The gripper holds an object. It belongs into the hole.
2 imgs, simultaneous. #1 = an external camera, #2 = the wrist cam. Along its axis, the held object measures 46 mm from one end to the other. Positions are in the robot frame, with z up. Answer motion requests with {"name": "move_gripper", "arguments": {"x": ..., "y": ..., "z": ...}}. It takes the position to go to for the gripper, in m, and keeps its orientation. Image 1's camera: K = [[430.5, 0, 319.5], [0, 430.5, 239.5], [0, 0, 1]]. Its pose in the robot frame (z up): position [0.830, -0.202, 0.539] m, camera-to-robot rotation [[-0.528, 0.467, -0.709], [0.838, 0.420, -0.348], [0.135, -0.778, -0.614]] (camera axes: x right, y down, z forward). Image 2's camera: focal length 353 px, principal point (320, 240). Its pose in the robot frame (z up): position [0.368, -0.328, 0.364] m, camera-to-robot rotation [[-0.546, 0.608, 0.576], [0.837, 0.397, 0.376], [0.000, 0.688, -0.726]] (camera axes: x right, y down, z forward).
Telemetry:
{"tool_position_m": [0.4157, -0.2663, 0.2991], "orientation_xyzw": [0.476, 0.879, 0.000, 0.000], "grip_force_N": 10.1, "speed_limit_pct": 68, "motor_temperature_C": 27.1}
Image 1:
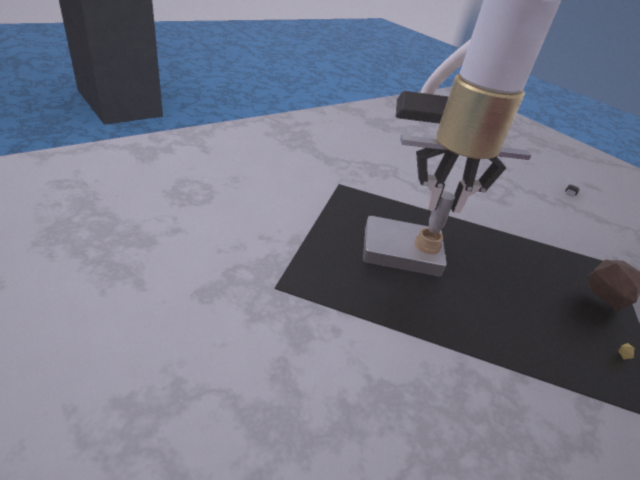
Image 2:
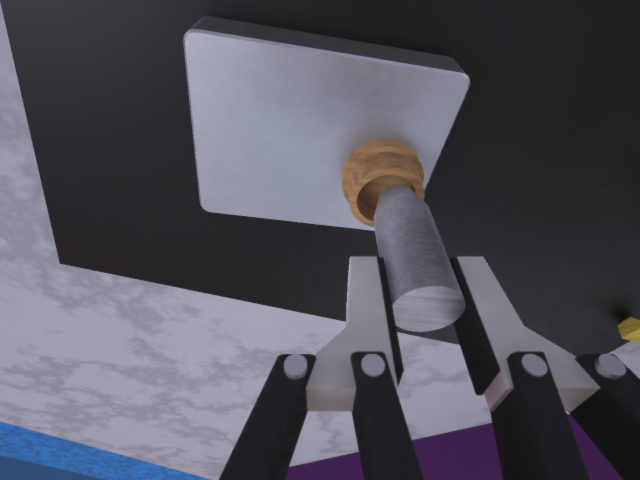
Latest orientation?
[0.476, 0.879, 0.000, 0.000]
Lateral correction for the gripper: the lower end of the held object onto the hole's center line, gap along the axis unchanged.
{"name": "move_gripper", "arguments": {"x": 0.4196, "y": -0.2666, "z": 0.2991}}
